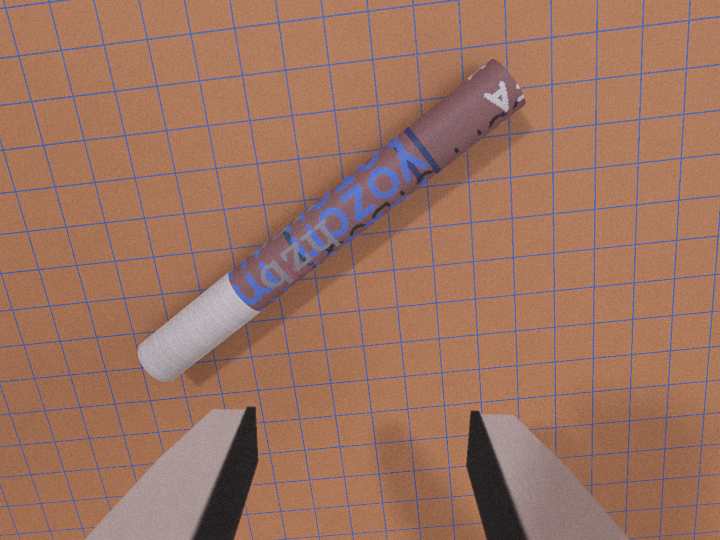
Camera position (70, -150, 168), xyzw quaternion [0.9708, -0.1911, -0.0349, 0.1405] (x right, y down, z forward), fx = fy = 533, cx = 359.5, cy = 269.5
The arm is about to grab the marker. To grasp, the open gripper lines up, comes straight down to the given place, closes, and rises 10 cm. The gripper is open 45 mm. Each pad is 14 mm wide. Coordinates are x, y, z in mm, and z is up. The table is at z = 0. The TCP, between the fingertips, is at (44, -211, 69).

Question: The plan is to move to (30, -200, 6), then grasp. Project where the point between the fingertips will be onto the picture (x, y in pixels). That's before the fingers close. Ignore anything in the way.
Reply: (311, 307)

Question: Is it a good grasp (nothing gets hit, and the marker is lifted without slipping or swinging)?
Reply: No

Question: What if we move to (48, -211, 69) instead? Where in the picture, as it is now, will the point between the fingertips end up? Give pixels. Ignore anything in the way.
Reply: (377, 430)
